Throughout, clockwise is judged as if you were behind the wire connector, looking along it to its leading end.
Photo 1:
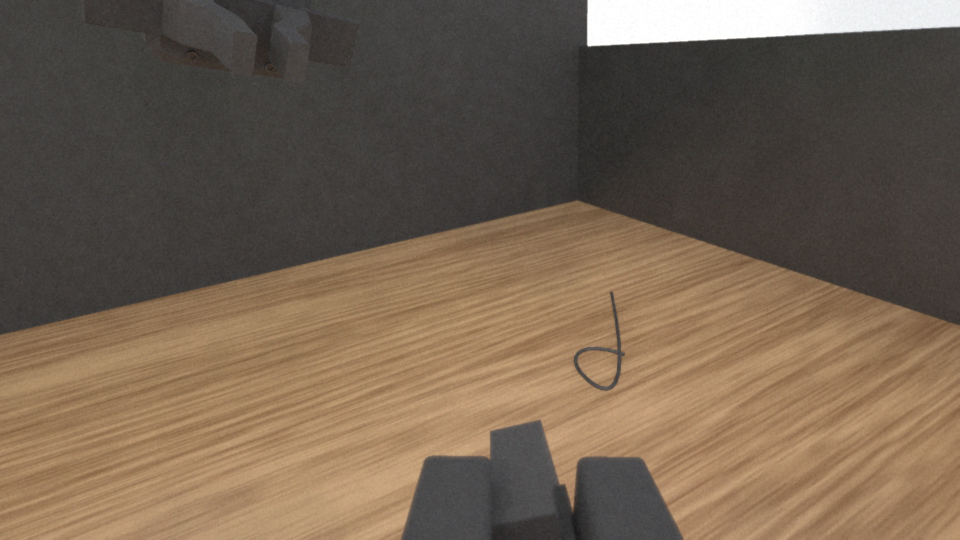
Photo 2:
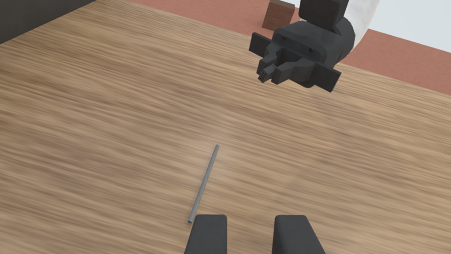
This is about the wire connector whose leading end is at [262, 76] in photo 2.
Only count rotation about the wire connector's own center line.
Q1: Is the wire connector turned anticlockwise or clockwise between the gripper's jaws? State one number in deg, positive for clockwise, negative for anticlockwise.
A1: -16
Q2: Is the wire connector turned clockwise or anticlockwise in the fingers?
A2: Anticlockwise
